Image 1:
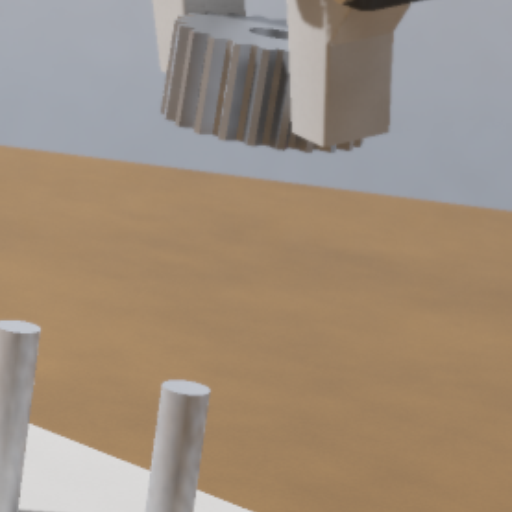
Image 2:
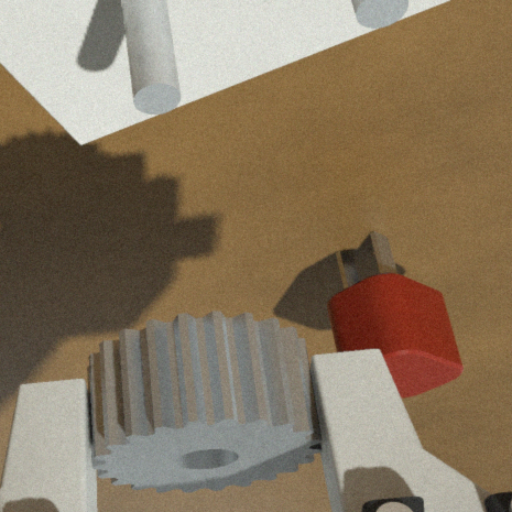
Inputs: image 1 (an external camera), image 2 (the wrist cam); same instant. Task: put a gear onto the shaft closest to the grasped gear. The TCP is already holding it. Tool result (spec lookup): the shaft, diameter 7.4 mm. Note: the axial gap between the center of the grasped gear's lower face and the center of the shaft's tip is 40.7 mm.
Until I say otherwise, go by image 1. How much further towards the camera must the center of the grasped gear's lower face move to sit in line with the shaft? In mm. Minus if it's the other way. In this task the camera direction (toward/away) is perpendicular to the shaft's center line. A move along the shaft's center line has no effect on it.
4.3

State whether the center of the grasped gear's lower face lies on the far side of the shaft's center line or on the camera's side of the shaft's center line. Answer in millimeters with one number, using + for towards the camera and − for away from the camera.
-4.3

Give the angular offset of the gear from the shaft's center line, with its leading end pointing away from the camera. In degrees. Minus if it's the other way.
1.0

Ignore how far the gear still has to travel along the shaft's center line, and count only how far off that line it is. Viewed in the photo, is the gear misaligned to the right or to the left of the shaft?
Right

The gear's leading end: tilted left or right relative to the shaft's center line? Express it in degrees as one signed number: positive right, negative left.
-1.3

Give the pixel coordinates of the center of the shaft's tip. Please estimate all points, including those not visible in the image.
[186, 387]

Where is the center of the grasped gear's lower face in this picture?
[261, 127]

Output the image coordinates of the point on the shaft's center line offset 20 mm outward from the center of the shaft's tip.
[203, 260]

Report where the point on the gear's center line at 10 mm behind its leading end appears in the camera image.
[271, 62]

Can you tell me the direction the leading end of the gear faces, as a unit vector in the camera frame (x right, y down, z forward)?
[-0.13, 0.96, 0.24]

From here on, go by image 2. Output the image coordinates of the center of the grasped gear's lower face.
[196, 359]

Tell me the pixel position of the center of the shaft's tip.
[157, 99]

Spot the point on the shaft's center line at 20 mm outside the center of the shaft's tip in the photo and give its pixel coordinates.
[172, 208]

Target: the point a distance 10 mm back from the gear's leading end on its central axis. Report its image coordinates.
[203, 428]

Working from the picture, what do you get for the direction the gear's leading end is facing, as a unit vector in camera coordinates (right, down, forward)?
[-0.06, -0.87, 0.49]

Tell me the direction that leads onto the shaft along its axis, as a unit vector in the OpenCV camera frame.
[-0.09, -0.86, 0.50]

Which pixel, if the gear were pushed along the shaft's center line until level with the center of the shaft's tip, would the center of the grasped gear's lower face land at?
[164, 127]

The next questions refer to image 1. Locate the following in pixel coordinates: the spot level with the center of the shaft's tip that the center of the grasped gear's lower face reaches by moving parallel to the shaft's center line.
[224, 385]
